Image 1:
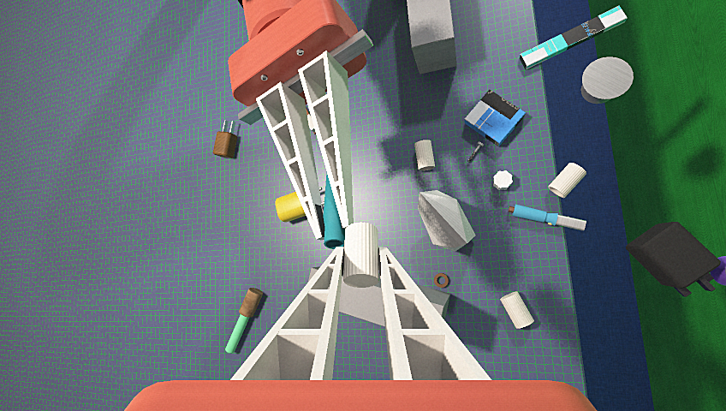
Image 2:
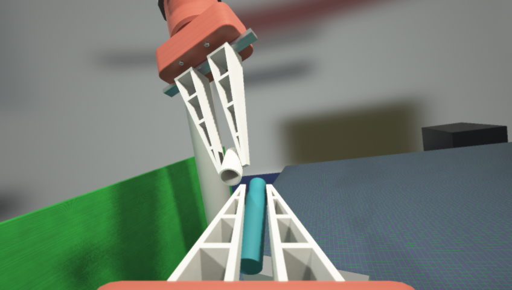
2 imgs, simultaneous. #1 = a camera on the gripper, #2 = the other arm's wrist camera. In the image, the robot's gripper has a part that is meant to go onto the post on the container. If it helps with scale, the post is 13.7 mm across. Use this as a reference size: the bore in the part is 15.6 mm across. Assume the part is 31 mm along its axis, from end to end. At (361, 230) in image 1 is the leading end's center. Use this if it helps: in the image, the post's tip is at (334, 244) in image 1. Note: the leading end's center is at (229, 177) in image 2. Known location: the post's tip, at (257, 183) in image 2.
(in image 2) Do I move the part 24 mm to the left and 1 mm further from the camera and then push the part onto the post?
Not yet. That move goes the wrong way. Shift the part 24 mm to the right and 1 mm further from the camera. Then slide it straight on.
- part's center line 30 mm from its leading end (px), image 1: (361, 279)
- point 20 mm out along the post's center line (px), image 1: (333, 274)
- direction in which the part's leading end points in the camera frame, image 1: [0.00, -0.82, 0.57]
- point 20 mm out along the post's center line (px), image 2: (259, 168)
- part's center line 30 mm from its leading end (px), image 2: (235, 156)
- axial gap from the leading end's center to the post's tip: 0 mm
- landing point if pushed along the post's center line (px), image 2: (229, 177)
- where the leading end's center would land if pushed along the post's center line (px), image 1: (361, 230)
